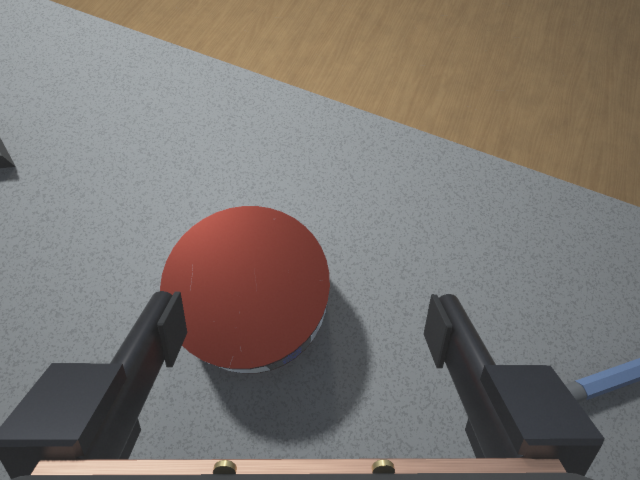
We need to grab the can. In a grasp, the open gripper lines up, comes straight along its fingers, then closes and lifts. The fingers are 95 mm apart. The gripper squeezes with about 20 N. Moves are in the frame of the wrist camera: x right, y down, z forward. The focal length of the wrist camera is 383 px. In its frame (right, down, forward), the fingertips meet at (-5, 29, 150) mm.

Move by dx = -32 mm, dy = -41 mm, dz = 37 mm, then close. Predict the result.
The fingers miss it, and close on air.
